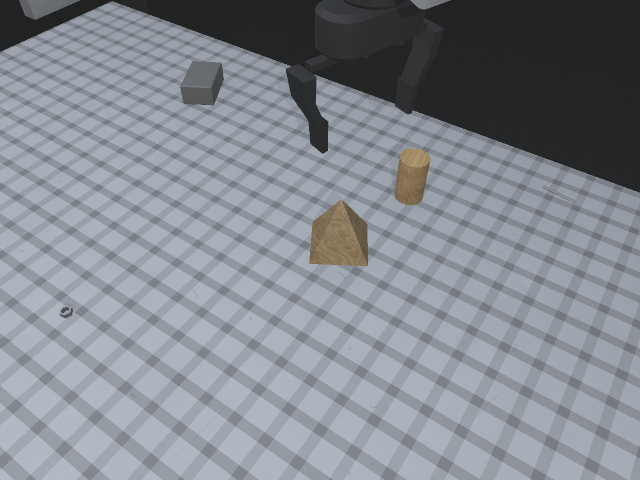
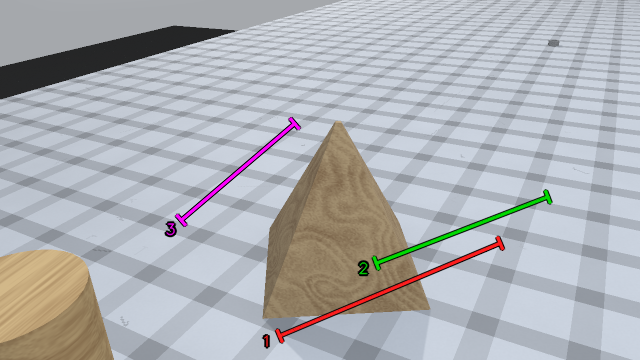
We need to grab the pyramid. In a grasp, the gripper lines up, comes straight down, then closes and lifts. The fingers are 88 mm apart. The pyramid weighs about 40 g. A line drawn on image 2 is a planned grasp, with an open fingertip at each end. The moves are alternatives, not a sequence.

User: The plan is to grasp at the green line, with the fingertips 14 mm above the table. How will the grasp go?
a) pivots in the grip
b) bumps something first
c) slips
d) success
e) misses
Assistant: b

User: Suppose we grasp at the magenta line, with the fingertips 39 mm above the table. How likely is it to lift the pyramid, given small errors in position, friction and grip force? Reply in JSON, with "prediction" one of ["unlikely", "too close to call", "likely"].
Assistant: {"prediction": "unlikely"}

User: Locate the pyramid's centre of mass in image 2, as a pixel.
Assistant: (339, 230)
